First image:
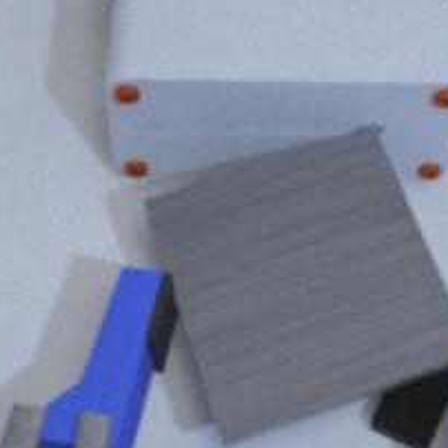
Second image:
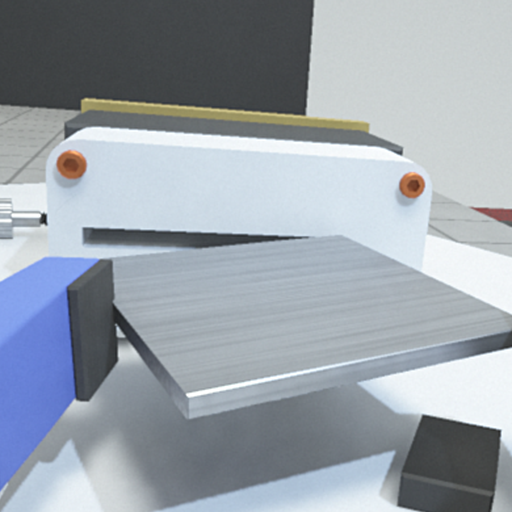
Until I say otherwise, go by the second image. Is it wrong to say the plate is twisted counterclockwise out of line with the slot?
No
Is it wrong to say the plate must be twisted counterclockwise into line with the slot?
Yes
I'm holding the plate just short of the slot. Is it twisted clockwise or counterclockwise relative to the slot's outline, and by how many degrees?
Counterclockwise, 3 degrees.
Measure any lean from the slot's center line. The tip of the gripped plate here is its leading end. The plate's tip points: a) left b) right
a
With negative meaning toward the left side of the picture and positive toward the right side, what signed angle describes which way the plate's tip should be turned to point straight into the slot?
+19°
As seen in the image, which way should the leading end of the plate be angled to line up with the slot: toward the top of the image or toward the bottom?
bottom
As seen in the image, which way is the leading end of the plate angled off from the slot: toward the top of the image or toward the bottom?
top
